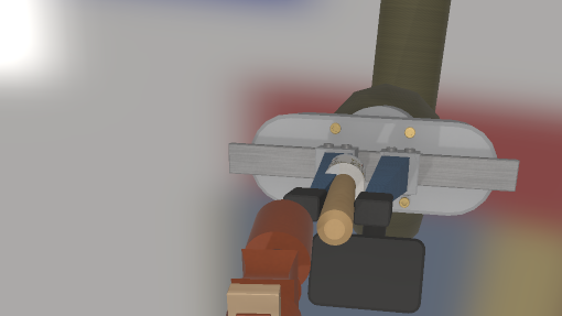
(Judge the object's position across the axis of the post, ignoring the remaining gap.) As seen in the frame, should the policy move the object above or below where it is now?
Below
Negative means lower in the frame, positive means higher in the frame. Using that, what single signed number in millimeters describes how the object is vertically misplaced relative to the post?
+1 mm
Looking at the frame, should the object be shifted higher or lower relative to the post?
Lower
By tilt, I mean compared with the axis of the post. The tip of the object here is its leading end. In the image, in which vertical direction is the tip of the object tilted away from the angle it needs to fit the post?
Up
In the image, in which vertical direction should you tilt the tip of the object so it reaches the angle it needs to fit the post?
Down
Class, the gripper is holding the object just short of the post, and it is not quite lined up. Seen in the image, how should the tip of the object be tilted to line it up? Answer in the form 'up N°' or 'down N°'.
down 9°
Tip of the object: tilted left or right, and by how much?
Left by 3°
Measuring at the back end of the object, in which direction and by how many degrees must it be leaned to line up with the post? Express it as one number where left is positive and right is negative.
+3°
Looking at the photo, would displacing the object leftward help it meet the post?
No
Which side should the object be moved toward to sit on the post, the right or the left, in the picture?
right
